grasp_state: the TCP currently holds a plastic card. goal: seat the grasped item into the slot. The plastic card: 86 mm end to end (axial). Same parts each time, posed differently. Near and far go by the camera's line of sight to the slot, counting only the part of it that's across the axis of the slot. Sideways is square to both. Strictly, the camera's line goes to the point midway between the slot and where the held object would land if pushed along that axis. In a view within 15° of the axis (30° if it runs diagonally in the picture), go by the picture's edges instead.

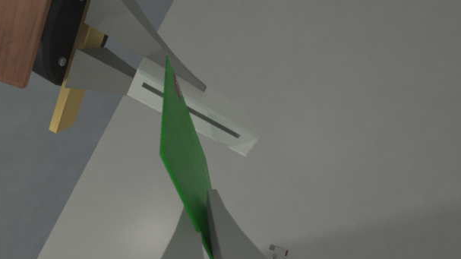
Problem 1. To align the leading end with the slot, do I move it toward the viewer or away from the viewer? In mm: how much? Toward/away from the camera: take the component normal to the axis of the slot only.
Away, 1.6 mm
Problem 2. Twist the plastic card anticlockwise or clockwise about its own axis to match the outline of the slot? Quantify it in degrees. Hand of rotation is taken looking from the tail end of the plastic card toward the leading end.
Anticlockwise, 41°
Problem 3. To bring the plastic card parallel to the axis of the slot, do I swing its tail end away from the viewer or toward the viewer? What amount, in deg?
Toward, 2°
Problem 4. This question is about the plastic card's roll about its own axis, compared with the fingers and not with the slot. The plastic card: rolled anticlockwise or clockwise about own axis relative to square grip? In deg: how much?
Anticlockwise, 20°
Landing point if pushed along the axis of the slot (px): (187, 110)
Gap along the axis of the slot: 3.9 mm

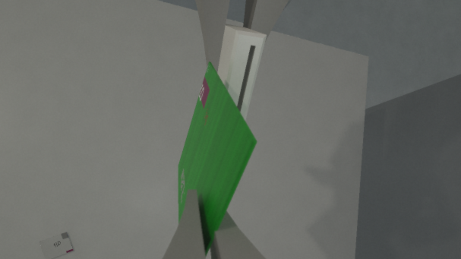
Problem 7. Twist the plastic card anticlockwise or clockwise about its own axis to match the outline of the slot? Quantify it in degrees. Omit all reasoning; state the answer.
Anticlockwise, 8°
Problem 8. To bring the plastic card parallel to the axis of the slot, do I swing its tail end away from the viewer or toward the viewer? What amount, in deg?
0°
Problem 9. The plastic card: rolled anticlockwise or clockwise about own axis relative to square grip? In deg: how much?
Clockwise, 16°
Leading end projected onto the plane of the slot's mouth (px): (192, 119)
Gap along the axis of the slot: 0.2 mm

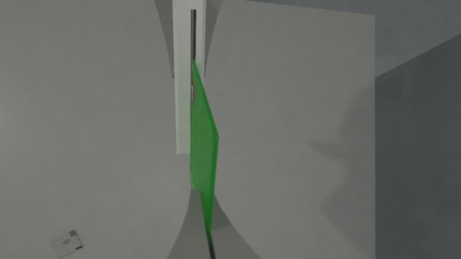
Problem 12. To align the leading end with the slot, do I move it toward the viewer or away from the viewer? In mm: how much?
Toward, 17.3 mm
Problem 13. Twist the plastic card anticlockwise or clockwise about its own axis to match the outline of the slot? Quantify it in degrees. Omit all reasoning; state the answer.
Anticlockwise, 1°
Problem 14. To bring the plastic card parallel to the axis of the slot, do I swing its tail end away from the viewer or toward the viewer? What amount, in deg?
Away, 1°
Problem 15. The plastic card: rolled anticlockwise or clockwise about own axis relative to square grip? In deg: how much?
Clockwise, 1°
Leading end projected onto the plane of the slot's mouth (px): (191, 118)
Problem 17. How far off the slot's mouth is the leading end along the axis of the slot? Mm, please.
Hard to tell when looking along the axis: about 0 to 13 mm. A look from the side would help.

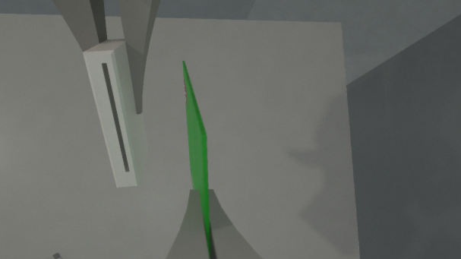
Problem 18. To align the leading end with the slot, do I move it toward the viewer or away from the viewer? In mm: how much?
Away, 11.3 mm
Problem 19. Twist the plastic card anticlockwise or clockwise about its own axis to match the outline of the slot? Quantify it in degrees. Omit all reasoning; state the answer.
0°
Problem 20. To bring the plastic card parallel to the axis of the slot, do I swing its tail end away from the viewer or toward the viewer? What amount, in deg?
Away, 1°
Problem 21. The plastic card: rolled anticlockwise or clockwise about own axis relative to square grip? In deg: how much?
Anticlockwise, 4°
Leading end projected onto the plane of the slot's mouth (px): (187, 119)
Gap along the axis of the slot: 2.0 mm

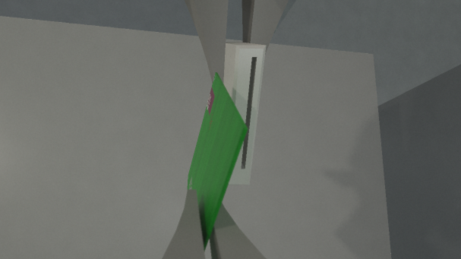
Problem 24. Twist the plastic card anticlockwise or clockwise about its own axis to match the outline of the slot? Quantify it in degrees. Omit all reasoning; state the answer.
Anticlockwise, 14°
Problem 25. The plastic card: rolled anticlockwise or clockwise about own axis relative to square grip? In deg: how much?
Clockwise, 14°
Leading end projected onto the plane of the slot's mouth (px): (201, 128)
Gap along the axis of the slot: 0.6 mm
